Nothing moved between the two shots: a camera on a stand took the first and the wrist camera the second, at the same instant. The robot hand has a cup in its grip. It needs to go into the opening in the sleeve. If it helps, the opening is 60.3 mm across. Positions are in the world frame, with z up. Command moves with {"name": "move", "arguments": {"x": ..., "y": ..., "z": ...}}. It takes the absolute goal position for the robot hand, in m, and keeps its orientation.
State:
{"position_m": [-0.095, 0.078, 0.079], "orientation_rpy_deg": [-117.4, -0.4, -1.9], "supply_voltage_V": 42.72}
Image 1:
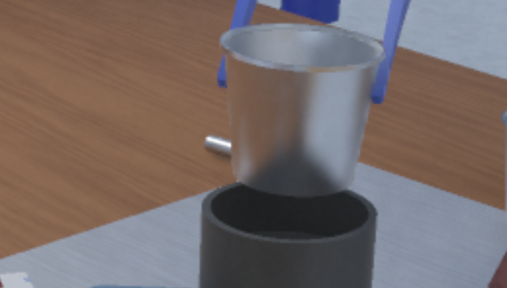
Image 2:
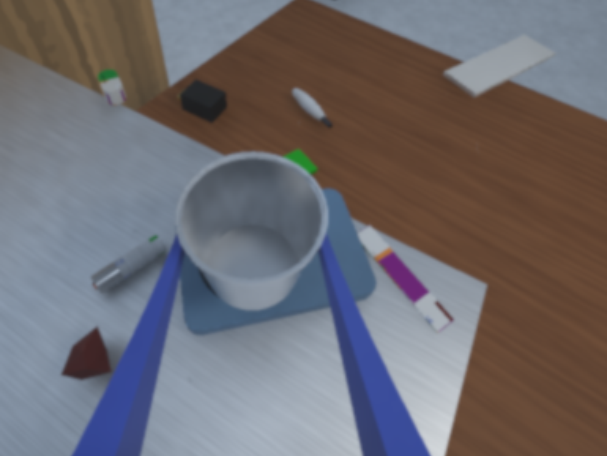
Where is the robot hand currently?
[-0.095, 0.078, 0.079]
